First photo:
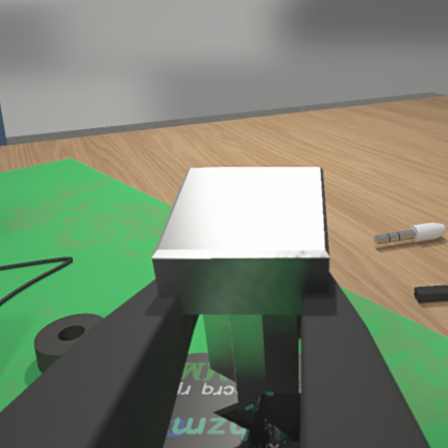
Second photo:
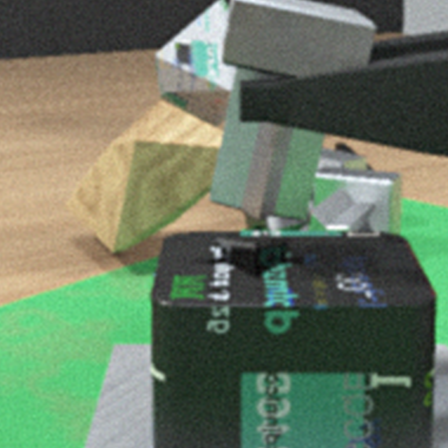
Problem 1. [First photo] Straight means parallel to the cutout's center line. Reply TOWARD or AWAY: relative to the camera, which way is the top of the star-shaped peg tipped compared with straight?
TOWARD

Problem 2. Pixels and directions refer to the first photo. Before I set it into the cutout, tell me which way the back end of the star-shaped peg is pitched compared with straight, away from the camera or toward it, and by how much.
Toward the camera by 12°

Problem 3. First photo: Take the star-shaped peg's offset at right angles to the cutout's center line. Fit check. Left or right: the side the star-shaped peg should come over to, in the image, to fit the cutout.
Right

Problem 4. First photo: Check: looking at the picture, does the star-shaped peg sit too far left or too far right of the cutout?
Too far left
